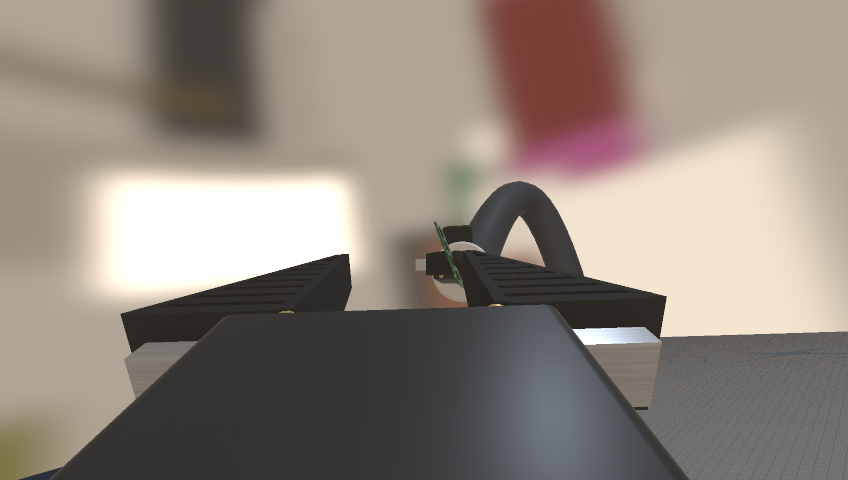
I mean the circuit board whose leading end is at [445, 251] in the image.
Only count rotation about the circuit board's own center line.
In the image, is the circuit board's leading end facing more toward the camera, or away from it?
toward
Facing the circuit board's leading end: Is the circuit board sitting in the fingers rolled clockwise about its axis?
no
